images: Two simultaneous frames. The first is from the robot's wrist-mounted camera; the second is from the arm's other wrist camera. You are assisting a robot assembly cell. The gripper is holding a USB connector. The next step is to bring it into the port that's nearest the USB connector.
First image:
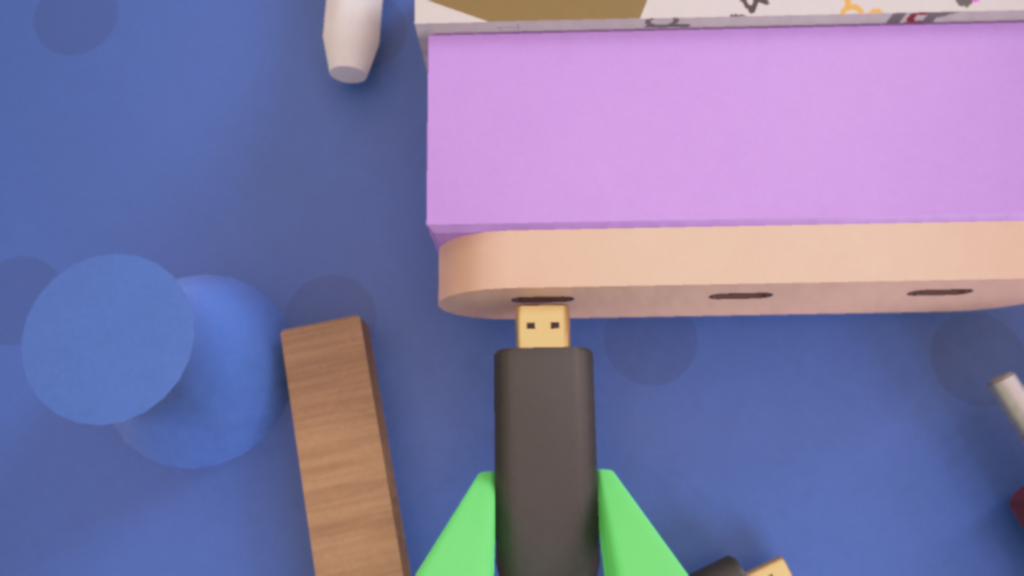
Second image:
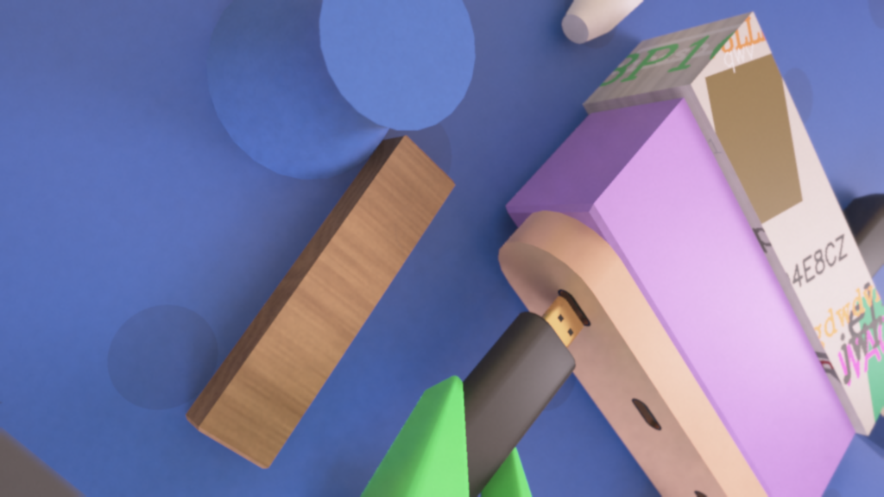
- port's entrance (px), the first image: [542, 299]
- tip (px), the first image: [542, 305]
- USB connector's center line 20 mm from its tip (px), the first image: [545, 437]
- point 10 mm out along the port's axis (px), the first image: [544, 363]
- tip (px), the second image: [571, 311]
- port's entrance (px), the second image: [574, 308]
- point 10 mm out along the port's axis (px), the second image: [543, 347]
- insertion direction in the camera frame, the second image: [0.63, -0.67, 0.38]
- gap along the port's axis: 0.1 cm
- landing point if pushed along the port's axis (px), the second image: [574, 307]
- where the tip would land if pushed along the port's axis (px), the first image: [542, 299]
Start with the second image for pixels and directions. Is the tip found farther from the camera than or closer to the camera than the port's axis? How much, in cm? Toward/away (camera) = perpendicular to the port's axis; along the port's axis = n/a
0.0 cm
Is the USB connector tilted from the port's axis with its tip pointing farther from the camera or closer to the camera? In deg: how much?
0 degrees
